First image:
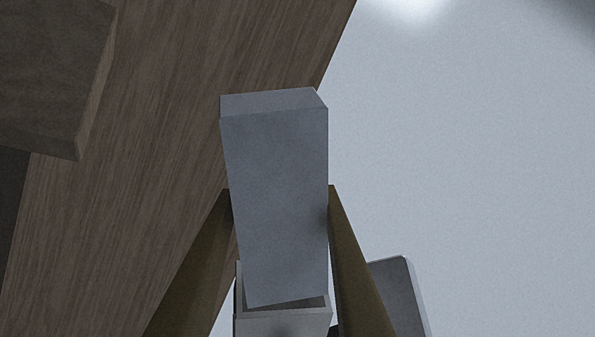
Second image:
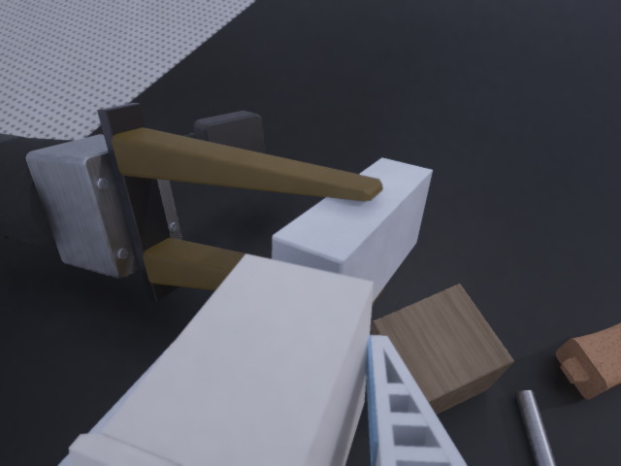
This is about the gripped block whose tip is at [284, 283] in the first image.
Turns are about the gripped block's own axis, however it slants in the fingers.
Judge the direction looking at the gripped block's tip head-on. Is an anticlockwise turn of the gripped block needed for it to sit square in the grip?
yes
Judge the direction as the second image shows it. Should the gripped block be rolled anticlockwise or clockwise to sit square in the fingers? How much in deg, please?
anticlockwise, 10°
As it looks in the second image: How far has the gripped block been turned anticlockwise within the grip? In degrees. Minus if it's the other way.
-10
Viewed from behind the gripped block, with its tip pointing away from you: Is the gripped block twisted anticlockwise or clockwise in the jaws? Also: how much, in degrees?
anticlockwise, 10°
